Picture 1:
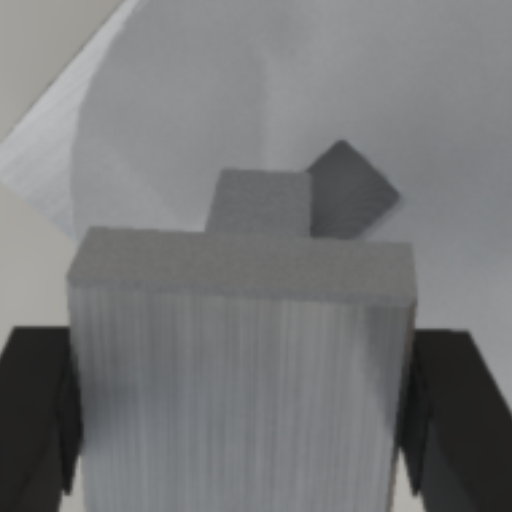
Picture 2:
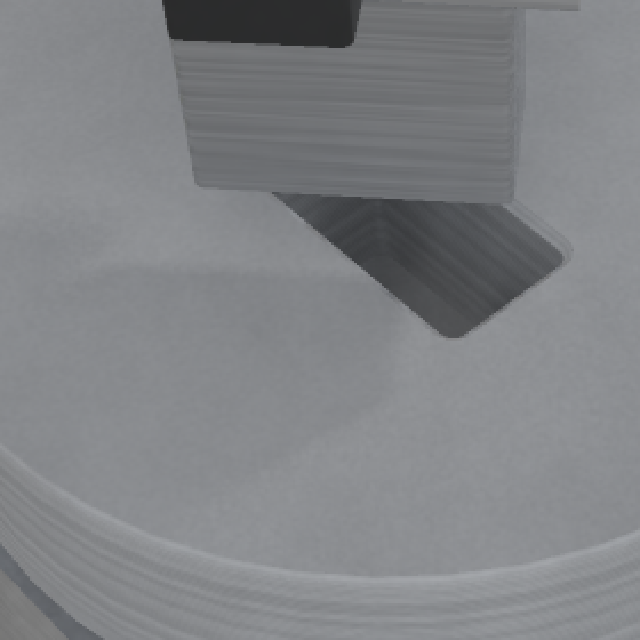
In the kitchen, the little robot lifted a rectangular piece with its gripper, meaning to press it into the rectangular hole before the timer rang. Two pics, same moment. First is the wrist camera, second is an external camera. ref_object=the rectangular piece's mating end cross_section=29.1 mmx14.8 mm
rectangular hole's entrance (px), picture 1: (311, 224)
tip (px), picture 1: (263, 253)
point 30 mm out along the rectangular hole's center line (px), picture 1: (305, 307)
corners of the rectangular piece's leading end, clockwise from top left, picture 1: (219, 168), (313, 172), (304, 331), (218, 326)
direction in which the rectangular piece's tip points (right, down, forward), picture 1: [0.09, -0.53, 0.84]
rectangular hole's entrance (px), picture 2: (409, 211)
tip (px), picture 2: (362, 137)
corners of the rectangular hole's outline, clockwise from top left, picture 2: (252, 171), (369, 95), (569, 251), (451, 337)
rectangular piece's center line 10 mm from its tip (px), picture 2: (355, 56)
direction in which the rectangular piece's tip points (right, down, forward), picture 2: [0.00, 0.58, 0.82]
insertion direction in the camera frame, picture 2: [0.00, 0.57, 0.82]
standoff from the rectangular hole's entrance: 17.8 mm
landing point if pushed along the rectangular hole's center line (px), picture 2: (373, 265)
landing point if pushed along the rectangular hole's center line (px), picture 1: (270, 208)

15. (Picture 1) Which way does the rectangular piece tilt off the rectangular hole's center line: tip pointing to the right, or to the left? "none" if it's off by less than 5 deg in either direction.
none

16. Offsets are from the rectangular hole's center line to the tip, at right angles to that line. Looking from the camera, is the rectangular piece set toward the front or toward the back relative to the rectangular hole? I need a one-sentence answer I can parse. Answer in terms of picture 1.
It is set toward the front.

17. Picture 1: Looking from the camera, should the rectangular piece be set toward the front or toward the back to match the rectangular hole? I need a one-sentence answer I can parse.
It should be set toward the back.

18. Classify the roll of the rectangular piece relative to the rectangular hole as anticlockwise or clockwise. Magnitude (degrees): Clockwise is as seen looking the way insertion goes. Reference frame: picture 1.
42.3 deg anticlockwise

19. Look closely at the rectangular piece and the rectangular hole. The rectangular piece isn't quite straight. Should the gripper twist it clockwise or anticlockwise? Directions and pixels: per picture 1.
clockwise

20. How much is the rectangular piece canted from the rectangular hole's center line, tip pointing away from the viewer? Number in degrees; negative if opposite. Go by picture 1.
-0.2
